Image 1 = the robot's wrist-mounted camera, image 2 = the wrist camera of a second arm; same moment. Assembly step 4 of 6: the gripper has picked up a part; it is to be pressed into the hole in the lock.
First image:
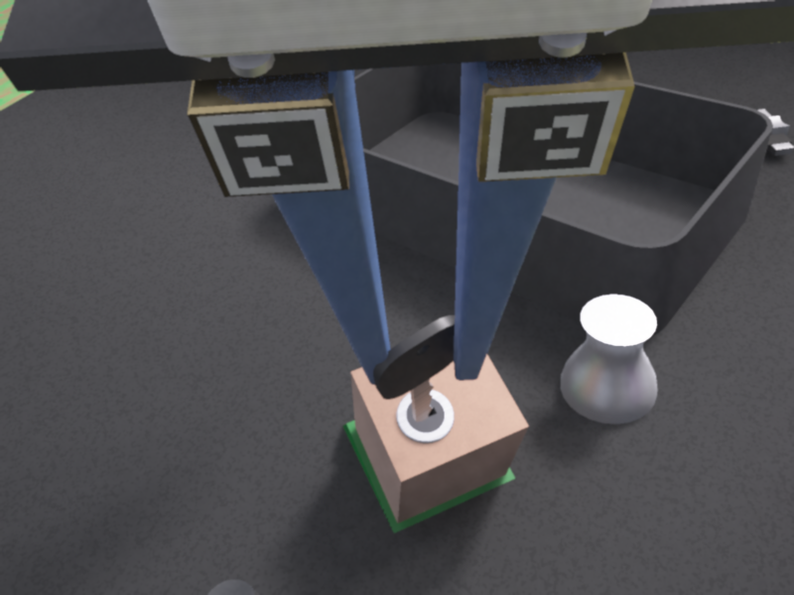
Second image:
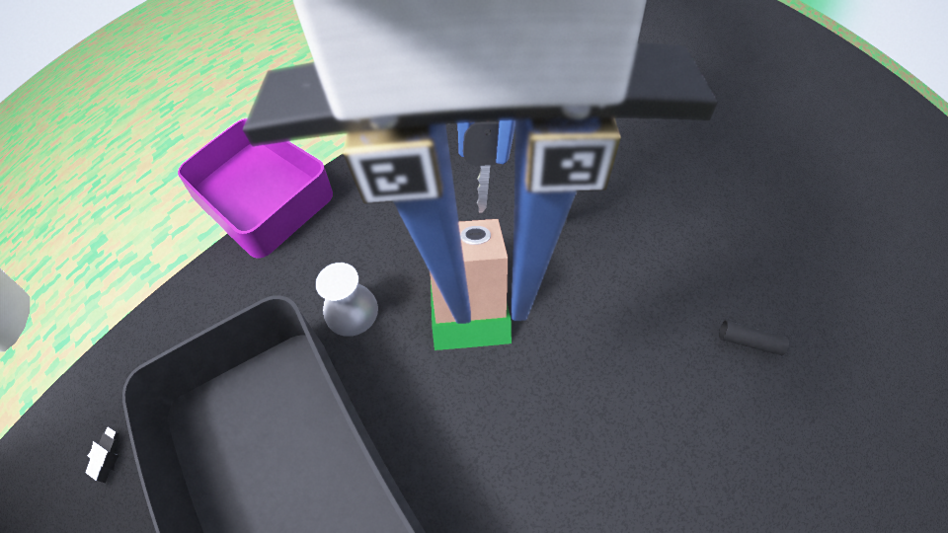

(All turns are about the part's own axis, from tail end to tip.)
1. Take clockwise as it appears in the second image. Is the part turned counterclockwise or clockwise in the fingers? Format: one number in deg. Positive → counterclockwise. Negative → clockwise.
31

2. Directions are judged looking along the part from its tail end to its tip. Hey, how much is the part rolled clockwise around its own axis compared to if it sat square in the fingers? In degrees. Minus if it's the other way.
-31

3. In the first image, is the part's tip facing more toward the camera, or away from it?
Away

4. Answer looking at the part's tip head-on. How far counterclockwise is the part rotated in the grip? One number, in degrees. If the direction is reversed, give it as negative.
-31

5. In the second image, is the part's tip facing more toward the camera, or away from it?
Away
